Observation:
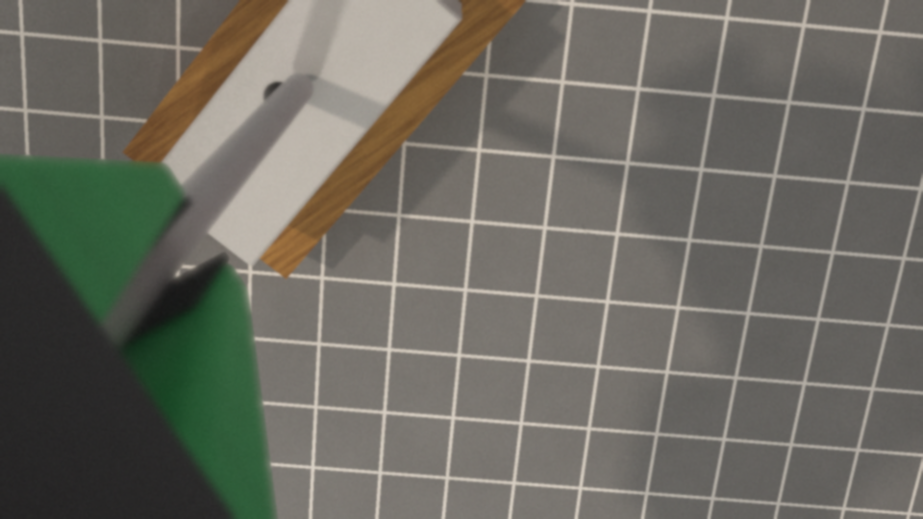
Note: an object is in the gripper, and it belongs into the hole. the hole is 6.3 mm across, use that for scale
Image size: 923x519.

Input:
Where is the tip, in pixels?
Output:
(298, 88)
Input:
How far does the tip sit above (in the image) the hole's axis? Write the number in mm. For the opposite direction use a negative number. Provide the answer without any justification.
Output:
2.4
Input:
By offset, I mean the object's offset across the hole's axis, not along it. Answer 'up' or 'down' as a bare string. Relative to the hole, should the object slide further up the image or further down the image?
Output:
down
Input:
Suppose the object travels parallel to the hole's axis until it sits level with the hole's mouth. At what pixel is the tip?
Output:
(301, 85)
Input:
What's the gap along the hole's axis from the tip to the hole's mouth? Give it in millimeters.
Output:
Can't tell exactly when looking along the axis: about 0 to 9 mm. A side view would help.
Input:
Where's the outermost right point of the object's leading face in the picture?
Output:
(313, 88)
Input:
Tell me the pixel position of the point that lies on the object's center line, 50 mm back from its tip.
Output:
(252, 141)
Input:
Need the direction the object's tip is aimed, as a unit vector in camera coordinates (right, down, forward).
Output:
[0.00, -0.32, 0.95]
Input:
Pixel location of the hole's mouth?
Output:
(278, 96)
